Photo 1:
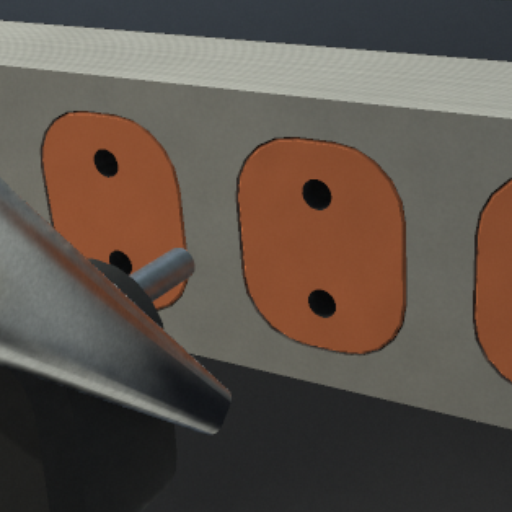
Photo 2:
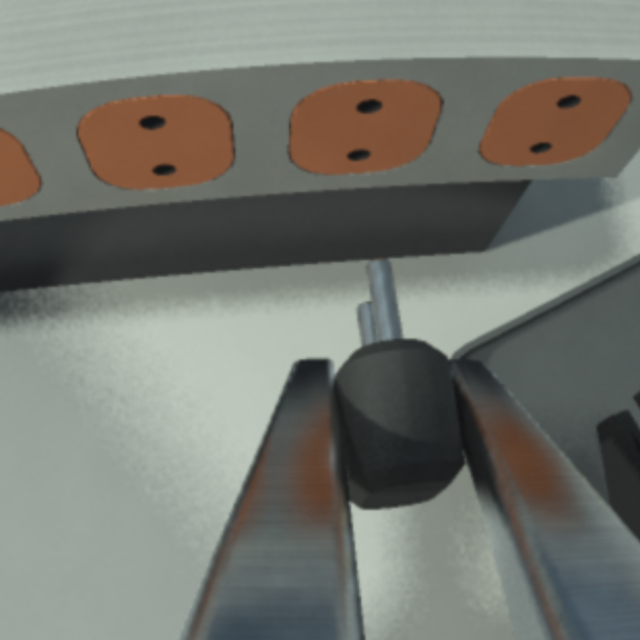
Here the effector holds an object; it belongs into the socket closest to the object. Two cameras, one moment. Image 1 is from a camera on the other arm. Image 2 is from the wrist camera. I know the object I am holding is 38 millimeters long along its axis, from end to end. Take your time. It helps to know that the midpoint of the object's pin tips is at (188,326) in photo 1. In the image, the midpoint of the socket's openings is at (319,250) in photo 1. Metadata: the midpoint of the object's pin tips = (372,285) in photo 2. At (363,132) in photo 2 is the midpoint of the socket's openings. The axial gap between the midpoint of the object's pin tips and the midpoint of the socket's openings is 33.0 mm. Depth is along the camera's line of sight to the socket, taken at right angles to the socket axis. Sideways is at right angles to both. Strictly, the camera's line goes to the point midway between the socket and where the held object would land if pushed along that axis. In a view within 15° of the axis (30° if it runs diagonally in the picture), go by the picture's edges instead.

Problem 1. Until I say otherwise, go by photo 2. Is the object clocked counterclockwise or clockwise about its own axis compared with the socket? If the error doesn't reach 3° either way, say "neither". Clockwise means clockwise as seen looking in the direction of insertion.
neither
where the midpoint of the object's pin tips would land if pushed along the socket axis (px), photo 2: (349,126)
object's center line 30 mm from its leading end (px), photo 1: (45,430)
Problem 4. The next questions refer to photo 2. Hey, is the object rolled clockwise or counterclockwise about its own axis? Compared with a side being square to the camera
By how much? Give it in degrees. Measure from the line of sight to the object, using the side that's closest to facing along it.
clockwise, 10°
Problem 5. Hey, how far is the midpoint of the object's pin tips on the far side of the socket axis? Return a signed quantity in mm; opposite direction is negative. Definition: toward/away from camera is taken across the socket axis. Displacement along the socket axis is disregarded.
-3.1
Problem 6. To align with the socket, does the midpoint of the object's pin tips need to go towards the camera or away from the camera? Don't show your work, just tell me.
away
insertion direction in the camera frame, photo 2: [-0.09, -0.96, 0.26]
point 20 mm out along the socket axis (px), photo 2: (377,223)
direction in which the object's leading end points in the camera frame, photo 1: [0.48, -0.39, 0.79]
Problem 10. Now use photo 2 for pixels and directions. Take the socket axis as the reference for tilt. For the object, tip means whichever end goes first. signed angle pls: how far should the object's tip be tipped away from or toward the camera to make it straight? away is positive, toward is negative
-4°
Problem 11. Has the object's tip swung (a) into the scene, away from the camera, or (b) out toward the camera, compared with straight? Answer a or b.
a
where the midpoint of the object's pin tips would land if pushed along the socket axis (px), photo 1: (301,232)
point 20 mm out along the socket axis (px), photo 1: (256,306)
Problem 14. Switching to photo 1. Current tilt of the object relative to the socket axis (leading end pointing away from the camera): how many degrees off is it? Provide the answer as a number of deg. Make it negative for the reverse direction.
+3
